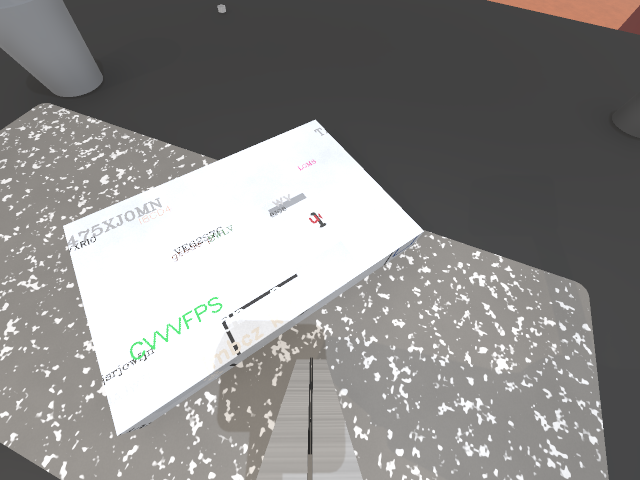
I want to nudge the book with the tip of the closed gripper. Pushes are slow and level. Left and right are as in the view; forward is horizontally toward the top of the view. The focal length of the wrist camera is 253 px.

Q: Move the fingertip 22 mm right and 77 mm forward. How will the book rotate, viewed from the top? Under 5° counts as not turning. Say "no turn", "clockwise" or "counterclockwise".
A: counterclockwise

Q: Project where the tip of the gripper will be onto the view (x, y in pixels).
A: [345, 238]

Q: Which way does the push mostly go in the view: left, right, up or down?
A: up

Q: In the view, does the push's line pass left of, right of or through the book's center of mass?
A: Right of it
